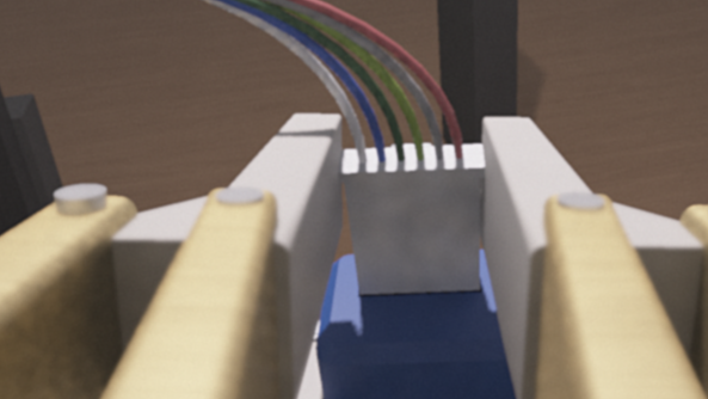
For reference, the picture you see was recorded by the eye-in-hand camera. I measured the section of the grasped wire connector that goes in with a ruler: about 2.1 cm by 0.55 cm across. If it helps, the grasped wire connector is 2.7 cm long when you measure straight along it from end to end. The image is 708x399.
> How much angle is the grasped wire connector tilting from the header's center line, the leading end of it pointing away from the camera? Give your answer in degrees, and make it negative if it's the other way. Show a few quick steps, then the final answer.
If it were straight, the grasped wire connector would be seen about 50° from end-on
It's seen about 45° from end-on
Its back end leans 50 - 45 = 5° nearer to the camera, so its leading end points further from the camera
Final answer: 5

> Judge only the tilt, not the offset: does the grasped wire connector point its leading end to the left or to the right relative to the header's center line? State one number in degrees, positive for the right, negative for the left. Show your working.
Leading end at (419, 281)
20 mm back along its center line: (413, 192)
If it were straight, that would be at (413, 186)
The difference has a component of 0.5 px to the left
At about 6.18 px/mm, that's 0.5 / 6.18 = 0.1 mm
Its back end leans asin(0.1 / 20) = 0° that way
Final answer: 0
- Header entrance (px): (419, 283)
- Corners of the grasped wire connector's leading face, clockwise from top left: (361, 273), (478, 268), (480, 290), (359, 295)
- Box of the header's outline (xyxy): [357, 270, 481, 297]
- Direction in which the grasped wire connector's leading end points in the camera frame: [0.04, 0.80, 0.59]

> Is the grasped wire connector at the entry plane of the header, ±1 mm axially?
Yes
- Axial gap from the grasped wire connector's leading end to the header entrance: 0.3 mm
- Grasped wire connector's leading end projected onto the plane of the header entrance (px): (419, 283)
